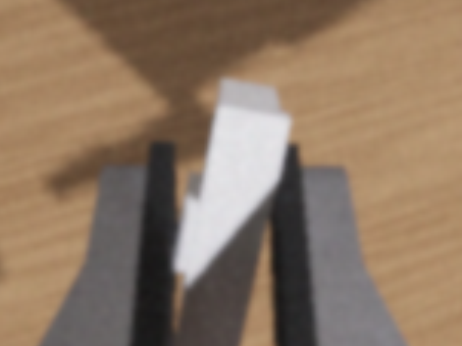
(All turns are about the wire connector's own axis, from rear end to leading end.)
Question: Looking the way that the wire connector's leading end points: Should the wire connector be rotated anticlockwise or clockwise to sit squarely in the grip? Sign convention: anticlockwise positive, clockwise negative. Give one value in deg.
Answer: 10.4
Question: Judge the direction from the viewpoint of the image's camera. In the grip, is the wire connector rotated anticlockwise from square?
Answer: No
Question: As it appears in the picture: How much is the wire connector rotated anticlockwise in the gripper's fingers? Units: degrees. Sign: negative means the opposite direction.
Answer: -10.4
